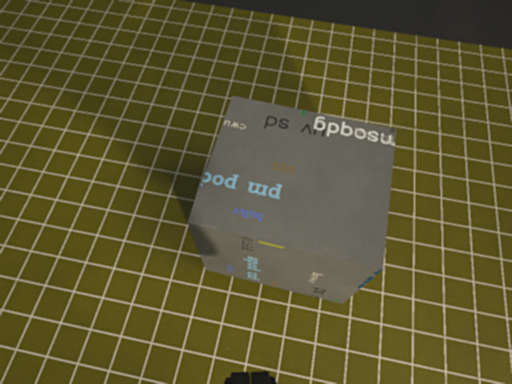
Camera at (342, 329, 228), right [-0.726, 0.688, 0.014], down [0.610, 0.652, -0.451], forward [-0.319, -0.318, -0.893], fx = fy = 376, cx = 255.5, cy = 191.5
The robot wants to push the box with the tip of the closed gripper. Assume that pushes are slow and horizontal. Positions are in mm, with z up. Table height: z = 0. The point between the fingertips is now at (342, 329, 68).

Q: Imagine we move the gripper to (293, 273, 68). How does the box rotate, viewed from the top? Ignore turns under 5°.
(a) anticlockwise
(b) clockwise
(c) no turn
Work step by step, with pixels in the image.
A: The push goes from (250, 383) to (245, 205).
In the image, it goes mostly up.
The center of mass is at (291, 206). Projected to the push's height, it's at (297, 181).
The push's line passes left of the center of mass.
Pushing up, left of the center of mass, turns it clockwise.
Answer: b

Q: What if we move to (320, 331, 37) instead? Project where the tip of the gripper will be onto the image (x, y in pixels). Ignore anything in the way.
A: (286, 348)

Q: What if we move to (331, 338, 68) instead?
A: (286, 380)
